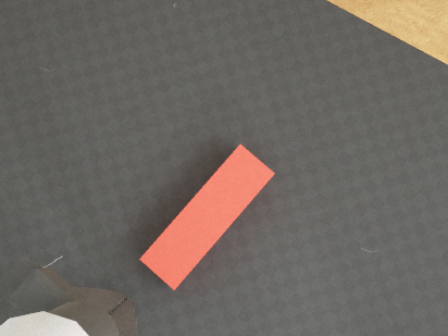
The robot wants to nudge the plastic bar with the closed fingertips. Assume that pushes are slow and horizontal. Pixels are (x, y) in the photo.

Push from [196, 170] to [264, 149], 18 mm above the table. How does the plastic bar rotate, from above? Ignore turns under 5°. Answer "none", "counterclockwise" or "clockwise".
clockwise
